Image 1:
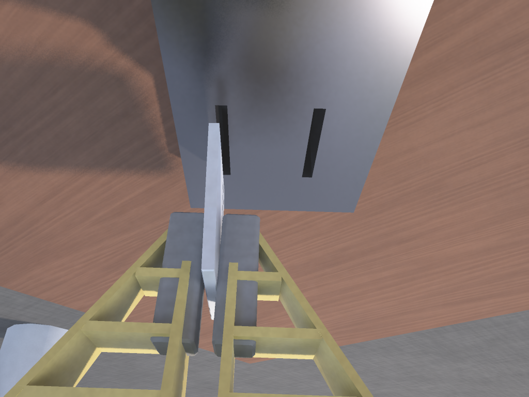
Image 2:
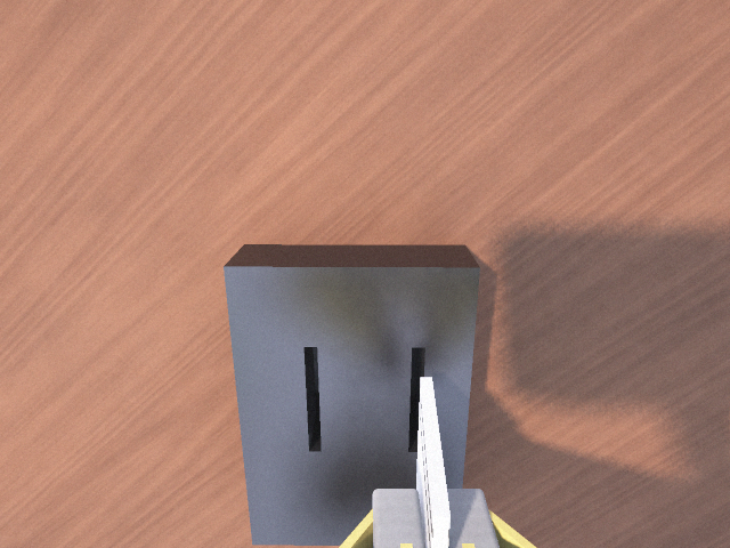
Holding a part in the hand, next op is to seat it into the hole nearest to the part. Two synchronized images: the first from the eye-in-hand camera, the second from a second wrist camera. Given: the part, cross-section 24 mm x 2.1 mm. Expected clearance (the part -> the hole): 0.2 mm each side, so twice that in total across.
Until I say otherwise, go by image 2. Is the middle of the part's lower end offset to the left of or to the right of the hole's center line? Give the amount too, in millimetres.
Right, 0.5 mm
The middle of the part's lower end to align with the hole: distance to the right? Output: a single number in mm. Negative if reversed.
-0.5
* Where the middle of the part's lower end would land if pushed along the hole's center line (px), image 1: (219, 137)
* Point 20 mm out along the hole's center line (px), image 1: (217, 216)
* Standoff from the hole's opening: 6.7 mm
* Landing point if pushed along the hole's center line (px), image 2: (420, 411)
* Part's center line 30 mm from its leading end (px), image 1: (212, 287)
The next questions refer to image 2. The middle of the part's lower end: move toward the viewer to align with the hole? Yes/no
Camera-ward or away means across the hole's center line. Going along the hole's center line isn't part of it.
Yes
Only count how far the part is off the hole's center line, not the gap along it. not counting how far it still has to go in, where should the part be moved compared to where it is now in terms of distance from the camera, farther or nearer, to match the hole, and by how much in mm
nearer, 2.3 mm
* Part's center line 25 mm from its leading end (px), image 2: (433, 544)
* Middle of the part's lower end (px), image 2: (423, 432)
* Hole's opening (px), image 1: (223, 143)
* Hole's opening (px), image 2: (416, 402)
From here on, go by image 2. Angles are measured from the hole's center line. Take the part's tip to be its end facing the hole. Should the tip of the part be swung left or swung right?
It should be swung left.
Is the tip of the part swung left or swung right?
It's swung right.
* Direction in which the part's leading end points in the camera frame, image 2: [0.05, -0.33, 0.94]
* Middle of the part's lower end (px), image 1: (217, 159)
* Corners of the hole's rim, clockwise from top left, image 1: (214, 105), (227, 105), (230, 175), (220, 174)
